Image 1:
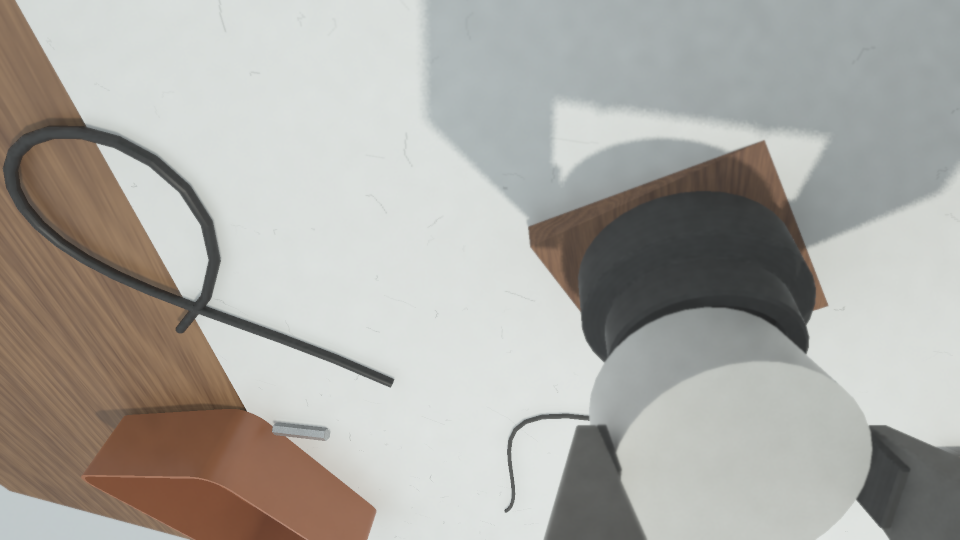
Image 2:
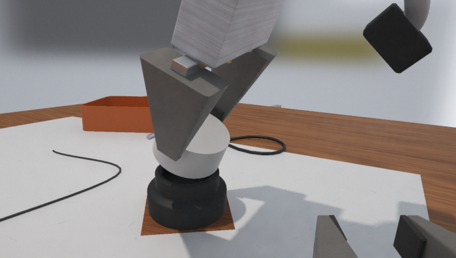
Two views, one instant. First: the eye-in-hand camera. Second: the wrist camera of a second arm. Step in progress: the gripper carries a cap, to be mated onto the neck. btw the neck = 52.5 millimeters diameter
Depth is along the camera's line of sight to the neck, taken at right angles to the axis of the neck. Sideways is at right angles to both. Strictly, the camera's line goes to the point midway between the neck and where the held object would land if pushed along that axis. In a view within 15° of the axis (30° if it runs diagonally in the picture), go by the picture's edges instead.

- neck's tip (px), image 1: [705, 360]
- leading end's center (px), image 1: [695, 404]
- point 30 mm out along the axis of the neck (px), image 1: [734, 460]
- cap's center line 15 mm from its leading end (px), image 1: [718, 440]
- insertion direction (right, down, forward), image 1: [0.08, -0.67, 0.74]
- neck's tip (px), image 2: [187, 169]
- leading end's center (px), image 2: [187, 153]
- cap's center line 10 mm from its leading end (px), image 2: [190, 144]
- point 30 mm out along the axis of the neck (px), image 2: [187, 136]
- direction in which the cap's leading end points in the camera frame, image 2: [-0.33, 0.76, 0.55]
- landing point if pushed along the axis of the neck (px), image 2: [187, 166]
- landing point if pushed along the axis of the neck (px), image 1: [686, 366]
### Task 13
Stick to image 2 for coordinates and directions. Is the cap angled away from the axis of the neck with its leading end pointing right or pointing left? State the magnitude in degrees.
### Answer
15° left
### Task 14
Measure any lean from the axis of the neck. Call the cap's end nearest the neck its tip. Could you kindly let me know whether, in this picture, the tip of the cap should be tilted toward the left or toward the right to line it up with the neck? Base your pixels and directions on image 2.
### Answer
The tip should be tilted toward the right.
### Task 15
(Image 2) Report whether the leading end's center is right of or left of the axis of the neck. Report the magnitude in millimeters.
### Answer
0.3 mm left
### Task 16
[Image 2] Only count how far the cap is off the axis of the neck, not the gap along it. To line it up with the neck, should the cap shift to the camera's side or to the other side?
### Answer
the camera's side
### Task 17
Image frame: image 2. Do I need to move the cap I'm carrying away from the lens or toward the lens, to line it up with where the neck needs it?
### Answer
I need to move it toward the lens.
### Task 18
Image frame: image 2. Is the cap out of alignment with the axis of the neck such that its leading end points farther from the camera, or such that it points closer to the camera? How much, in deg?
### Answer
16° farther
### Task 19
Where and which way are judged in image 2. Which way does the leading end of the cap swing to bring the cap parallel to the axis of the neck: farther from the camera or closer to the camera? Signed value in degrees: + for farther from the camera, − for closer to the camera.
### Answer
-16
